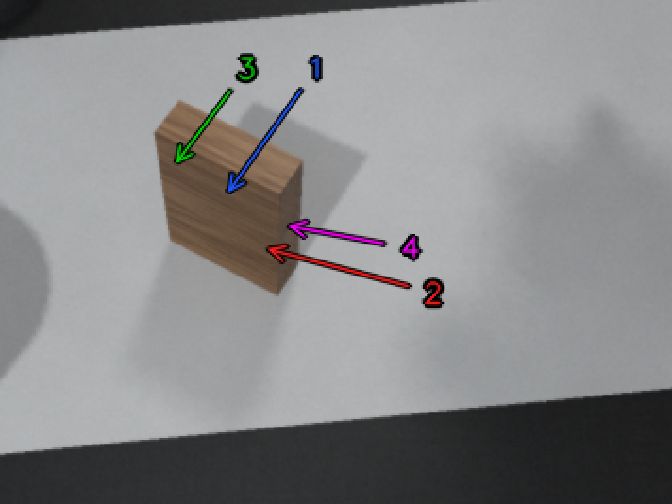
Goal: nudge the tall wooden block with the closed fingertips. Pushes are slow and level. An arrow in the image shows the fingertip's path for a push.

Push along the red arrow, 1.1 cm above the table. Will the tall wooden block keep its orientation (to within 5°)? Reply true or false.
true
